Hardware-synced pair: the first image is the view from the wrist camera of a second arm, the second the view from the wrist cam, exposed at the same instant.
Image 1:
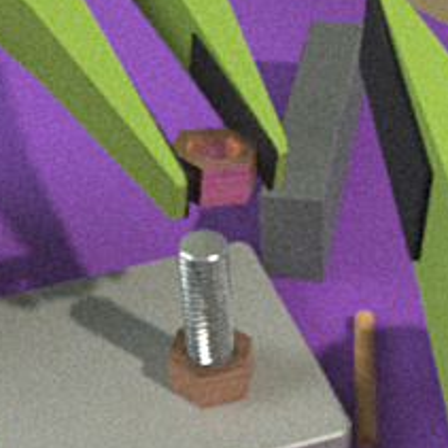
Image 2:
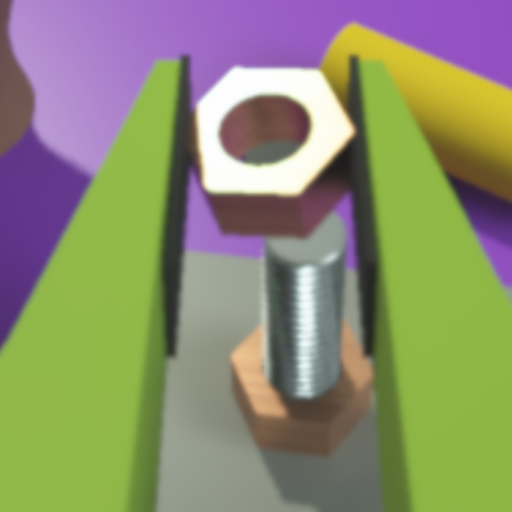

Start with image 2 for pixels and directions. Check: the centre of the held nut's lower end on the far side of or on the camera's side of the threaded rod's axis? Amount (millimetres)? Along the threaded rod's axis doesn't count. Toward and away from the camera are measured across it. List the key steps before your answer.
Image 2: bottom at (276, 178), threaded rod at (305, 232)
Image 1: bottom at (211, 185), threaded rod at (203, 244)
Let g be the gap along the axis, d the offset away from image 2's camera, and s the offset to the right in image 2
s ≈ -4.1 mm
In image 2 it looks 6.9 mm out along the axis: 0.63 g + 0.78 d + 0.01 s = 6.9
In image 1 it looks 13.5 mm out along the axis: 0.79 g - 0.57 d - 0.23 s = 13.5
Solving: g = 14.1 mm, d = -2.5 mm
So: Camera's side, 2.5 mm
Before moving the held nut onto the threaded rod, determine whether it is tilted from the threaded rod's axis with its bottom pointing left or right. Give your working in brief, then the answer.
Bottom at (276, 178)
10 mm back along its center line: (264, 129)
If it were straight, that would be at (276, 125)
The difference has a component of 11.3 px left
At about 7.99 px/mm, that's 11.3 / 7.99 = 1.4 mm
Its top leans asin(1.4 / 10) = 8° that way, so its bottom points right
So: Right
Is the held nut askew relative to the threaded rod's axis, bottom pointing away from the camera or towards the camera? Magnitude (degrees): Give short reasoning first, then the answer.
If it were straight, the held nut would be seen about 41° from end-on
It's seen about 38° from end-on
Its top leans 41 - 38 = 3° towards the camera, so its bottom points away from the camera
So: Away, 3 degrees
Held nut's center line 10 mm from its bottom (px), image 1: (213, 147)
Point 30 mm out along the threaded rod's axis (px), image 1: (196, 138)
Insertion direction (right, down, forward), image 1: [0.08, 0.87, 0.49]
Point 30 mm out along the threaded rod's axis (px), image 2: (309, 79)
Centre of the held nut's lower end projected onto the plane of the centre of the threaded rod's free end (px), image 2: (275, 245)
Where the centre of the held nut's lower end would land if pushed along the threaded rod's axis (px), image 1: (214, 233)
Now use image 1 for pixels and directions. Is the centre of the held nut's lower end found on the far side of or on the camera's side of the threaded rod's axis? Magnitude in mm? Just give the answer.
Far side, 3.9 mm
